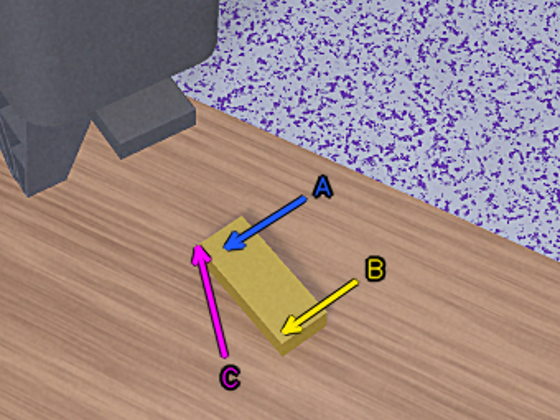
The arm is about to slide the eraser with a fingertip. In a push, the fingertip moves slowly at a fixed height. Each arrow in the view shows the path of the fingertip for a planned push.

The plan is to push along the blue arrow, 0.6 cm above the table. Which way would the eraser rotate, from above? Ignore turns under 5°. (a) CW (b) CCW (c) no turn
b
